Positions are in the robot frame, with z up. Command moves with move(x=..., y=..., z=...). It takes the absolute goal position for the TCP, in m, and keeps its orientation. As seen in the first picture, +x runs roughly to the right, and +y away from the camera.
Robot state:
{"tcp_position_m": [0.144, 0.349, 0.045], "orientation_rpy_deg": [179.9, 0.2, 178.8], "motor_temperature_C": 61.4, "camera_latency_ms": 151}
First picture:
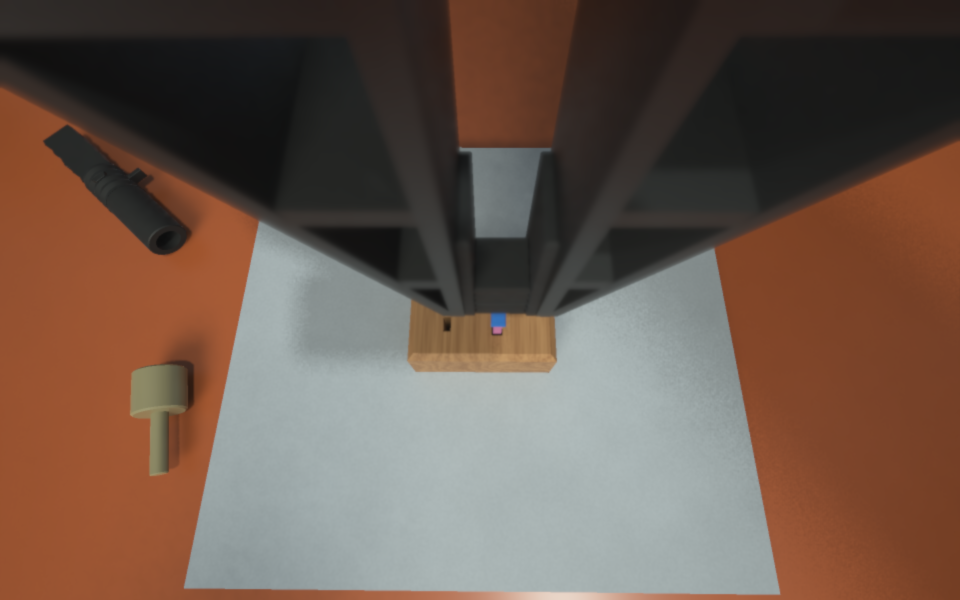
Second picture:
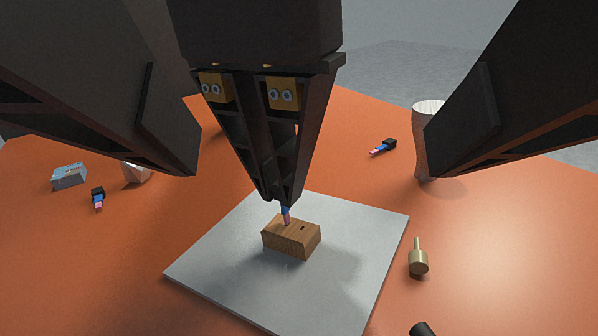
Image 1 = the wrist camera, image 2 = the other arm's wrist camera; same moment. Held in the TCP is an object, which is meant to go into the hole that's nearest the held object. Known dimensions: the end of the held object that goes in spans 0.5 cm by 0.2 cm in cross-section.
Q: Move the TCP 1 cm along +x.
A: move(x=0.154, y=0.349, z=0.045)

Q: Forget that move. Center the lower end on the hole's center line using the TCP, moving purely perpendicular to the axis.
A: move(x=0.144, y=0.349, z=0.045)

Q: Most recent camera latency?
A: 151 ms
